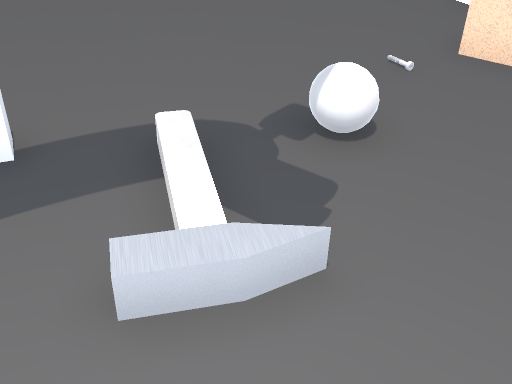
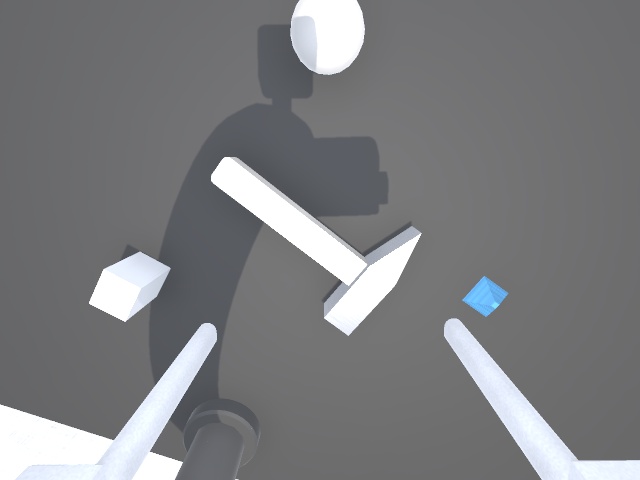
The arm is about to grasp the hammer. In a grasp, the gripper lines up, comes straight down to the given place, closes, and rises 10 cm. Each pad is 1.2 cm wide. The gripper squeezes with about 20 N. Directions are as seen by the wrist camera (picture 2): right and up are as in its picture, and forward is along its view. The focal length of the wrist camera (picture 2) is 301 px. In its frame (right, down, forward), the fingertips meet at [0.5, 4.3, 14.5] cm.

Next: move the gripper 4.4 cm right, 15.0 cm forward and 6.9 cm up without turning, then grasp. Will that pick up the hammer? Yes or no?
No

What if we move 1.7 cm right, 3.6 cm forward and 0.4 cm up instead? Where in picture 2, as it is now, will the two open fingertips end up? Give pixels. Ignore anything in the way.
[266, 307] and [446, 303]

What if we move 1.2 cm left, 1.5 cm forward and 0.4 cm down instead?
[205, 330] and [407, 326]
